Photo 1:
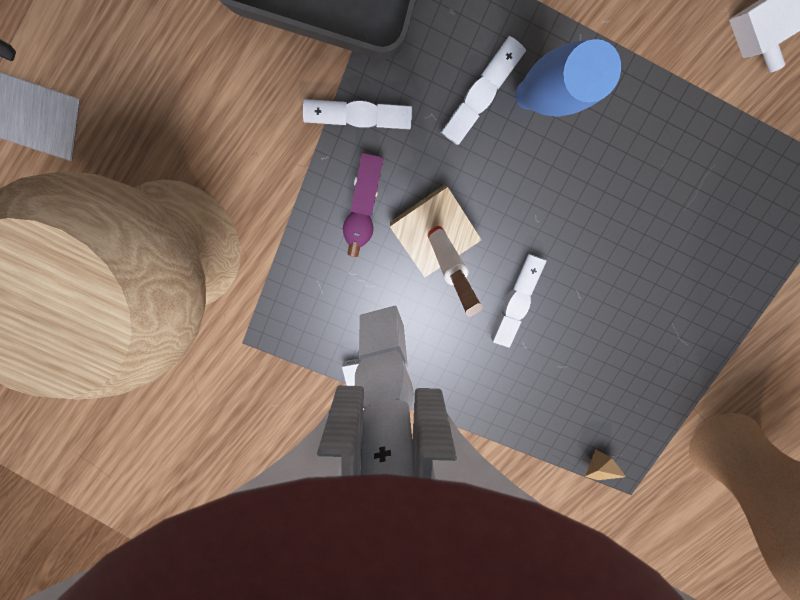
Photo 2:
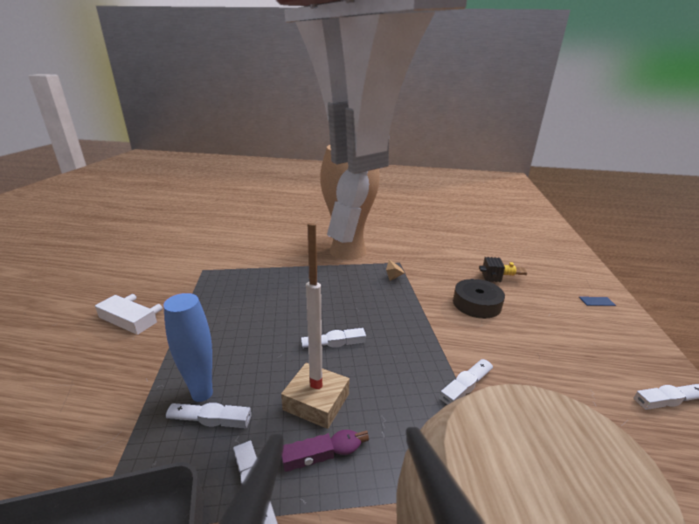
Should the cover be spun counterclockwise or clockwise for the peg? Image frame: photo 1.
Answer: Counterclockwise
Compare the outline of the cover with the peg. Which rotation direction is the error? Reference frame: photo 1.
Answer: Clockwise
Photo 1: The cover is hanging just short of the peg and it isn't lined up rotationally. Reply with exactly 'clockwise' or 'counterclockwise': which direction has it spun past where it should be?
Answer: clockwise
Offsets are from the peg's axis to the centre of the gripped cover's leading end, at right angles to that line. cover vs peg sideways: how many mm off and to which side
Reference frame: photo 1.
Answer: 29.6 mm, left
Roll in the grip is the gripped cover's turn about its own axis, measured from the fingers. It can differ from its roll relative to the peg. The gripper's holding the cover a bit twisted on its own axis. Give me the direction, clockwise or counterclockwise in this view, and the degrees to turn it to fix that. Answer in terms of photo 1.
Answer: Clockwise, 18°
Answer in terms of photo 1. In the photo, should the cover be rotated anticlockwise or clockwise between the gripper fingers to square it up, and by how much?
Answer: It should be rotated 18° clockwise between the fingers.
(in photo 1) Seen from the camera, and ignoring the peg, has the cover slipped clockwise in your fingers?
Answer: No
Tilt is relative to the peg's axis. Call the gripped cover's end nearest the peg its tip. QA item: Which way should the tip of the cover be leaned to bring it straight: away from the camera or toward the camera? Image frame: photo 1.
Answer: The tip should be leaned 18° away from the camera.
